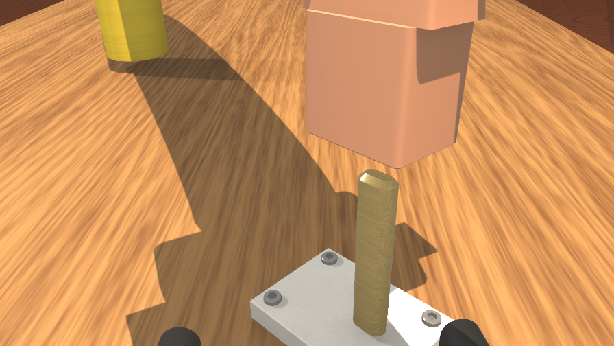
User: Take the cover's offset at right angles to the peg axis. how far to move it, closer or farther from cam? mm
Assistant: farther, 38.4 mm

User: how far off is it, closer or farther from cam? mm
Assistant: closer, 38.4 mm

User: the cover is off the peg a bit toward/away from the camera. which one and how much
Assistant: toward, 38.4 mm

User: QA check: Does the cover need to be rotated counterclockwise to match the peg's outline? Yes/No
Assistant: Yes

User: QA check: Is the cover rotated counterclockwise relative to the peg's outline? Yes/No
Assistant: No

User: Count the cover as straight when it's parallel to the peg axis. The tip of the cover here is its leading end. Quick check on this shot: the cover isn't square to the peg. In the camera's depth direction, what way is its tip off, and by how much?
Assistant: Toward the camera, 3°
